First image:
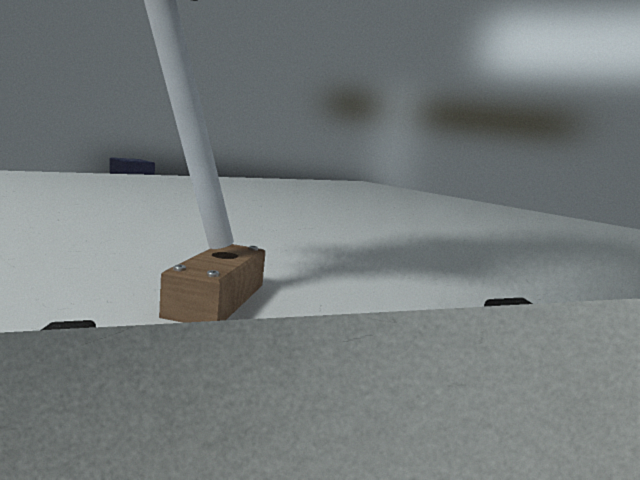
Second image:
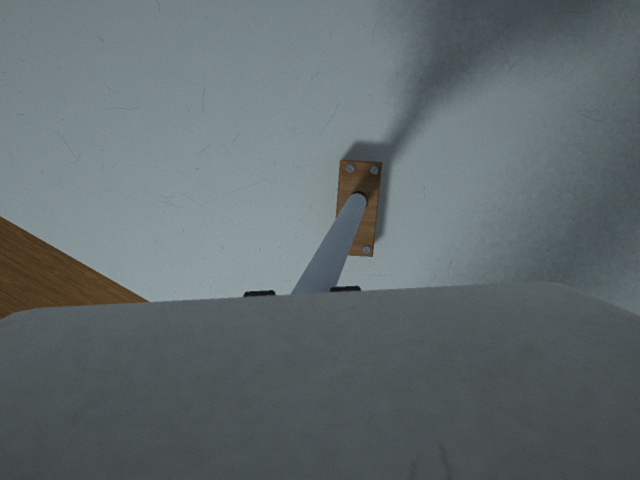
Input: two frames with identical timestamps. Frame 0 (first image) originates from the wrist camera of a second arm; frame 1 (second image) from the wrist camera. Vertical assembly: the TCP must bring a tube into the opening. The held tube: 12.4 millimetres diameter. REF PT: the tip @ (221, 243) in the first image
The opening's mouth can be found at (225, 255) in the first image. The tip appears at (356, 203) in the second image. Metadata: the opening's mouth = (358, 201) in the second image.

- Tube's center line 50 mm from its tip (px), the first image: (196, 143)
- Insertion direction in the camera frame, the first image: [-0.12, 0.97, 0.21]
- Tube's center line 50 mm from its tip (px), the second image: (343, 230)
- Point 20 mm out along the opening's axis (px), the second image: (363, 204)
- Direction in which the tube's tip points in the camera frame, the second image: [0.24, -0.38, 0.89]
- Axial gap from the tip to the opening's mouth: 6 mm
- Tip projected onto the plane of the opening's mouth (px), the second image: (355, 202)
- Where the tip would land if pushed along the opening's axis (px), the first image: (220, 255)
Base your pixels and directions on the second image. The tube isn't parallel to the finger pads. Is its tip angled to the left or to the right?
Right
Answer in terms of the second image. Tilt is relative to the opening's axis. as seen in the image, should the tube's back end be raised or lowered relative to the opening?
it should be raised.
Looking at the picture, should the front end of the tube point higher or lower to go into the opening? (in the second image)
lower
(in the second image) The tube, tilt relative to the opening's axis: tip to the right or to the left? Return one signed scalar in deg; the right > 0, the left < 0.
14
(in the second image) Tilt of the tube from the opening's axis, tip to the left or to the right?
Right
